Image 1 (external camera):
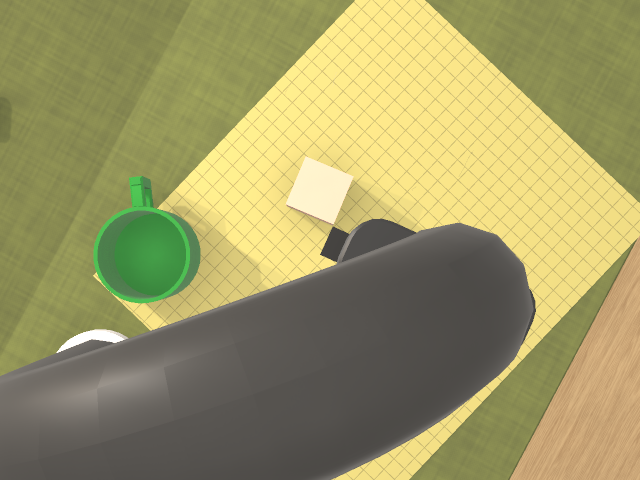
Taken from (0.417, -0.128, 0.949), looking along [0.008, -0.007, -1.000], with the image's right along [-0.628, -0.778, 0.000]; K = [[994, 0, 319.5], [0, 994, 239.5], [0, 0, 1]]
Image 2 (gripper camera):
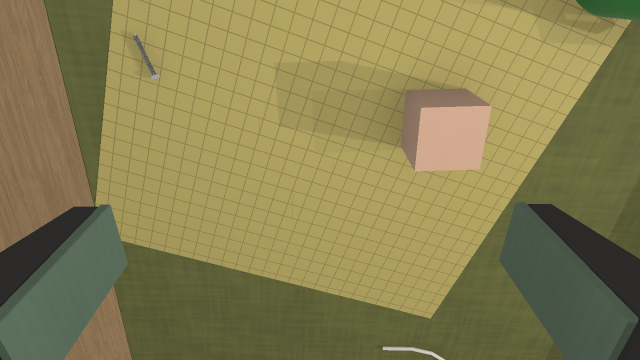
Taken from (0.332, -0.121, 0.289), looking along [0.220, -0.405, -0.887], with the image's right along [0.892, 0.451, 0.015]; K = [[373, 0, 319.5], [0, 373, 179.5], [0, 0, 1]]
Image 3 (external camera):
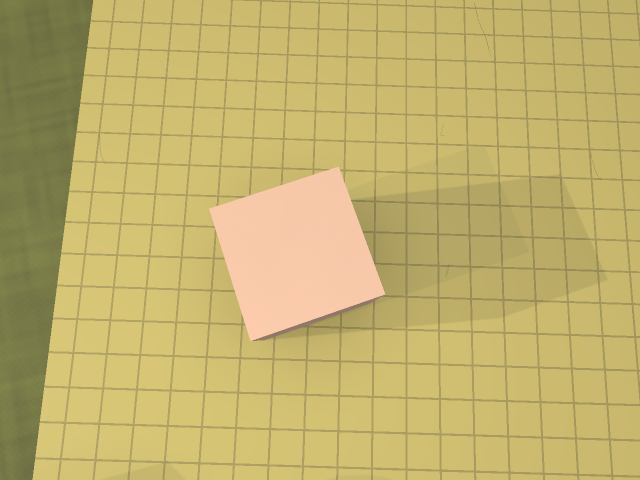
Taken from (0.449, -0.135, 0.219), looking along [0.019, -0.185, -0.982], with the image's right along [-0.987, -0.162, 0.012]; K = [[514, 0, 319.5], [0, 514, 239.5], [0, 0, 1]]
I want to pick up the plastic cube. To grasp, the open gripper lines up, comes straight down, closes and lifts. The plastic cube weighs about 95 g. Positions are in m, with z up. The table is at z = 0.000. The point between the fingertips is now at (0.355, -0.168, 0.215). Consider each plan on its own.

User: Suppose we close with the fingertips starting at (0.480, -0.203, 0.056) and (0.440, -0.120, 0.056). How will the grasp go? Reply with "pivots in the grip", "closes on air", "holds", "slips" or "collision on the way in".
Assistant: closes on air

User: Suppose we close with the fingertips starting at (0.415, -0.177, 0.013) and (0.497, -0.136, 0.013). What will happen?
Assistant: It's held firmly, and lifts cleanly.

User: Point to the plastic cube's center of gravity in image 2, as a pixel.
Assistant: (441, 128)

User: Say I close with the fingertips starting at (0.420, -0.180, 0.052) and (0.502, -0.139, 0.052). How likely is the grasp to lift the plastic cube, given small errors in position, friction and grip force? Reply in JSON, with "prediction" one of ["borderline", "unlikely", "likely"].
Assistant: {"prediction": "unlikely"}

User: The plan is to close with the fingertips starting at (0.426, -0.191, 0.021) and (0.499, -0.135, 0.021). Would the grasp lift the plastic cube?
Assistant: Yes.

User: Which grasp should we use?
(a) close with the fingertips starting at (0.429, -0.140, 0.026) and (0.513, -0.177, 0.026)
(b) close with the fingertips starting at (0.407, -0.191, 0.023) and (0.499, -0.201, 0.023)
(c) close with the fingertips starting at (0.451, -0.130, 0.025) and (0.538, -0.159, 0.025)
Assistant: (a)
